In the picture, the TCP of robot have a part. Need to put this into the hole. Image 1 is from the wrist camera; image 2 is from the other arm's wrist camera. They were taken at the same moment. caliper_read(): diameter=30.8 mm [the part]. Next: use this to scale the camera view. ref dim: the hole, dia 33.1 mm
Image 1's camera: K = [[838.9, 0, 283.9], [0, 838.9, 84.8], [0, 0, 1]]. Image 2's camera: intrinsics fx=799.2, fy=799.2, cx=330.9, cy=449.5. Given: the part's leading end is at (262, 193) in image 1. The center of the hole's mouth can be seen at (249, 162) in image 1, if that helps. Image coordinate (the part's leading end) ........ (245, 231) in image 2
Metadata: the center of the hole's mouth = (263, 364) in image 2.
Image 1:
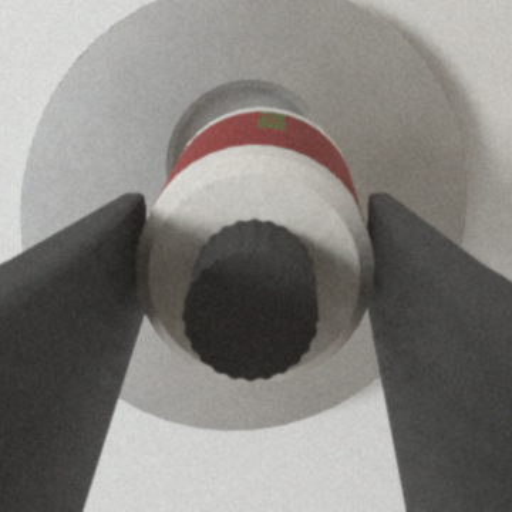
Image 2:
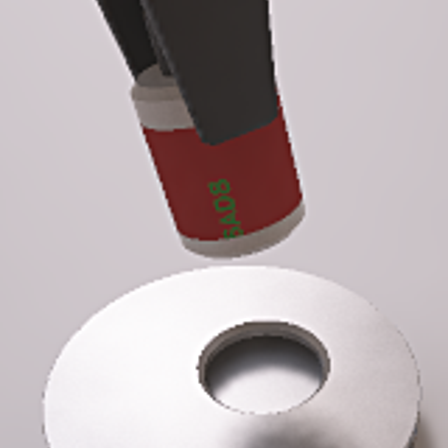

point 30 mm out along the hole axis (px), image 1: (284, 186)
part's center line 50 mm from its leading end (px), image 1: (250, 316)
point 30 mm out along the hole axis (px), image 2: (256, 277)
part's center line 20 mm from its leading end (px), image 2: (221, 149)
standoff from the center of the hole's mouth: 39.2 mm
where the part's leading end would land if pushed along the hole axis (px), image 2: (255, 349)
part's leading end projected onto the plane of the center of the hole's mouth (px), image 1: (221, 160)
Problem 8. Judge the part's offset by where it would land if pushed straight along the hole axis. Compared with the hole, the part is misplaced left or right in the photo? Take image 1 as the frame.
Left
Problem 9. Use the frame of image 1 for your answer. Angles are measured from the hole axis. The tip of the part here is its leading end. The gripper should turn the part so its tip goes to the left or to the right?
So the tip goes to the left.
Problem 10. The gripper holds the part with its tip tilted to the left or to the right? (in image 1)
The tip is tilted to the right.
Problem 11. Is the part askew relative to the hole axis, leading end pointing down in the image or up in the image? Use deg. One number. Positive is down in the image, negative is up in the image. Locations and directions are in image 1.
-5
